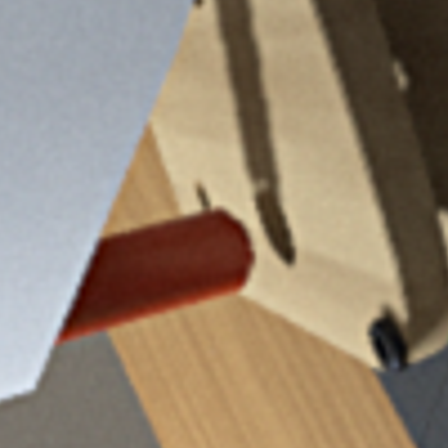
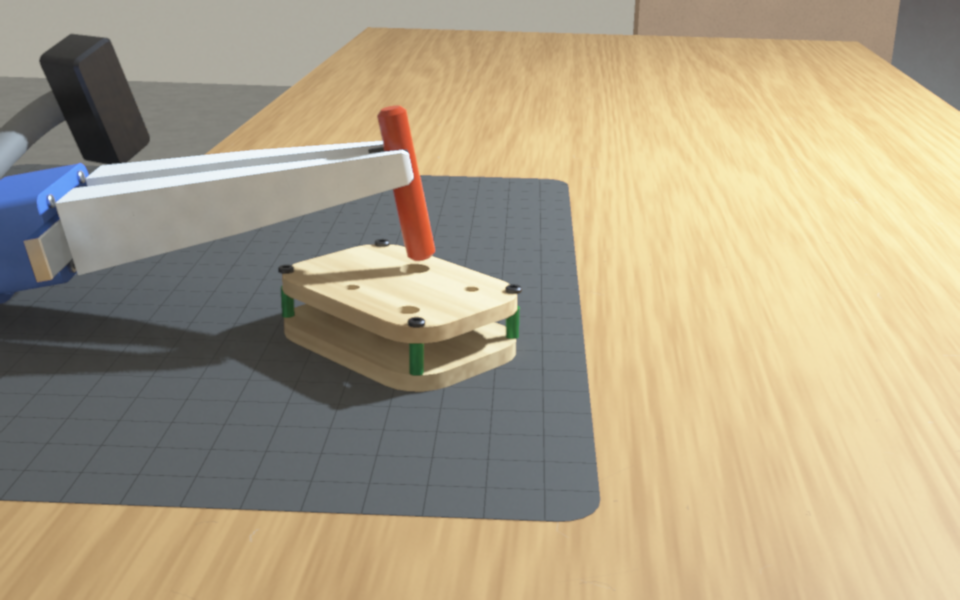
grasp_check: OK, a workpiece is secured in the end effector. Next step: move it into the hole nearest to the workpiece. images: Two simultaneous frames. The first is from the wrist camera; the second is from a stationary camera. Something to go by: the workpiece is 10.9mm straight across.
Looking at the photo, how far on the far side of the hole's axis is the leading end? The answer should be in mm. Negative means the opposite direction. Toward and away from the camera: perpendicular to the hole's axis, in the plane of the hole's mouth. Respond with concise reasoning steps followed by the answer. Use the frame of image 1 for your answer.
Image 1: leading end at x=241, y=245, hole at x=273, y=221
Image 2: leading end at x=422, y=258, hole at x=414, y=268
Let g be the gap along the axis, d the offset away from image 1's camera, and s the offset downward in image 1
s ≈ 1.3 mm
In image 1 it looks 4.9 mm out along the axis: 0.96 g + 0.28 d = 4.9
In image 2 it looks 2.8 mm across the axis (right is positive): 0.82 d + 0.57 s = 2.8
Solving: g = 4.4 mm, d = 2.5 mm
Answer: 2.5

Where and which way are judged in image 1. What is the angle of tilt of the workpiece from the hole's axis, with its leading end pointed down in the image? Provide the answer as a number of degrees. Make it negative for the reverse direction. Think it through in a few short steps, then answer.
Leading end at x=241, y=245
20 mm back along its center line: x=94, y=286
If it were straight, that would be at x=93, y=303
The difference has a component of 16.4 px up in the image
At about 8.27 px/mm, that's 16.4 / 8.27 = 2.0 mm
Its rear end leans asin(2.0 / 20) = 6° that way, so its leading end points down in the image
Answer: 6

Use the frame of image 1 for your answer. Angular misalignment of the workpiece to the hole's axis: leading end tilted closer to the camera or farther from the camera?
Farther
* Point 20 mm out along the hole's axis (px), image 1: x=125, y=280
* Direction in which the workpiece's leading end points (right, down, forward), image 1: [0.95, -0.28, 0.17]
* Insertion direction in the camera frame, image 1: [0.93, -0.37, 0.00]
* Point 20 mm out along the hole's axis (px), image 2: x=414, y=217
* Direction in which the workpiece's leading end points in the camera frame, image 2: [0.18, 0.92, 0.35]
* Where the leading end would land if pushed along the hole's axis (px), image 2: x=422, y=268
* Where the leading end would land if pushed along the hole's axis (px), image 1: x=272, y=233
